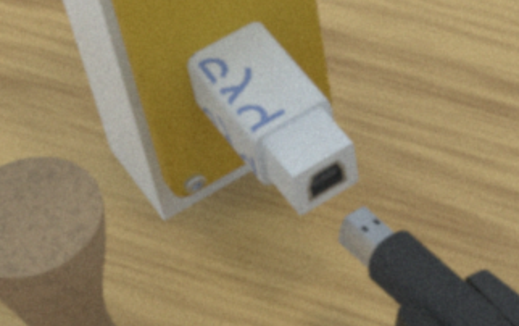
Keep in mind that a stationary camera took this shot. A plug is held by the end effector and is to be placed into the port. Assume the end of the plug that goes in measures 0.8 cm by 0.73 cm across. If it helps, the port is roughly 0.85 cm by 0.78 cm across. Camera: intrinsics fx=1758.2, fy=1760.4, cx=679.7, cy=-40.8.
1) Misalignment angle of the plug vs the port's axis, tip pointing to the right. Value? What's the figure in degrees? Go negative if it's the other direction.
-7.2
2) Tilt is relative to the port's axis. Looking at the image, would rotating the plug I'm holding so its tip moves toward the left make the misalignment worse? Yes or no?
Yes
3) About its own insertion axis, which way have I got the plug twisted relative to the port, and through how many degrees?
Clockwise, through 14.7 degrees.
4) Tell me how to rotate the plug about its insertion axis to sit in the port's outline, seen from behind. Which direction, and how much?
Counterclockwise, 14.7 degrees
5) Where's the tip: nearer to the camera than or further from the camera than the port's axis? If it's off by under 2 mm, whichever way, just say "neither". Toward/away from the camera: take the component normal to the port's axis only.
Further
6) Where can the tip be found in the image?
(352, 222)
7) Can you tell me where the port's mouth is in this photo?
(326, 179)
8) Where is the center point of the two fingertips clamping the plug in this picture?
(438, 296)
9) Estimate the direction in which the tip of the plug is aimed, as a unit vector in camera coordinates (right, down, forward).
[-0.74, -0.52, 0.43]
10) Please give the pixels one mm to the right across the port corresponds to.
4.5
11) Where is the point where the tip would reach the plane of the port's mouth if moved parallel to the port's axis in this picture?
(326, 190)
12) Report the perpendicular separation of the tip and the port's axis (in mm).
3.9
